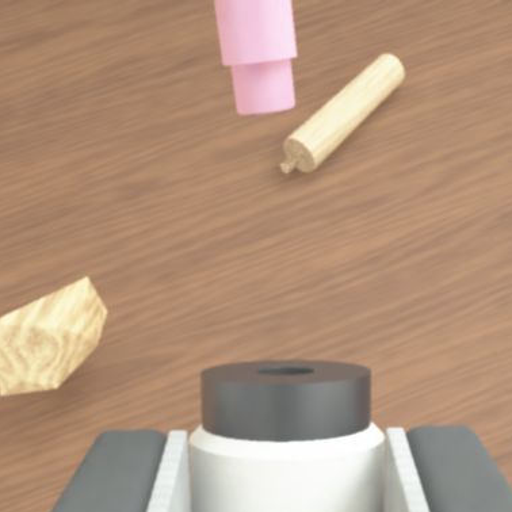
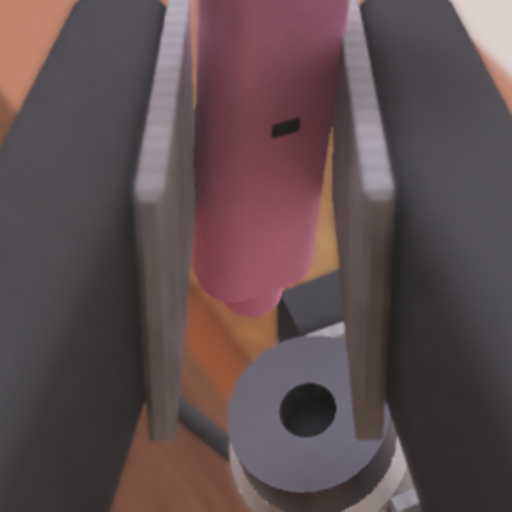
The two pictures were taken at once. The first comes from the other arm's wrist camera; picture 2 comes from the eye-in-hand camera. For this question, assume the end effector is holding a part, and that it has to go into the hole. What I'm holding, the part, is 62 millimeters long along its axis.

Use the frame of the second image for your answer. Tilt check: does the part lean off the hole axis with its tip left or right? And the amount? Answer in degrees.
13.9° left
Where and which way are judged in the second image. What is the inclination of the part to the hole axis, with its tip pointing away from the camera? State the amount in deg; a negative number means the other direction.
5.0
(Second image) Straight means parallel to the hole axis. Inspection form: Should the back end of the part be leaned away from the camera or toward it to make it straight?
The back end should be leaned 5.0° away from the camera.
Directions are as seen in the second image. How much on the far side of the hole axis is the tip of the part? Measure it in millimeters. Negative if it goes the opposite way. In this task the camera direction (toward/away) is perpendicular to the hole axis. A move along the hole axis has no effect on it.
-1.9
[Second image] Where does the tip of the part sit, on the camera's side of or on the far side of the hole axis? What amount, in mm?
1.9 mm to the camera's side
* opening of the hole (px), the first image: (285, 370)
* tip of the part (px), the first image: (266, 109)
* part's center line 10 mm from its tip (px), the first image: (254, 12)
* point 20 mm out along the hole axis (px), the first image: (283, 194)
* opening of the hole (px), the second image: (307, 409)
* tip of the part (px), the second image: (250, 290)
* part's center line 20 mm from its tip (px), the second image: (260, 166)
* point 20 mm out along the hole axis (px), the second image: (275, 319)
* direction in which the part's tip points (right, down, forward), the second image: [-0.05, 0.74, 0.67]
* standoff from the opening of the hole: 29.3 mm
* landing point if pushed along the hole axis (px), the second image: (301, 428)
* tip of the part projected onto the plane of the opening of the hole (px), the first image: (270, 369)
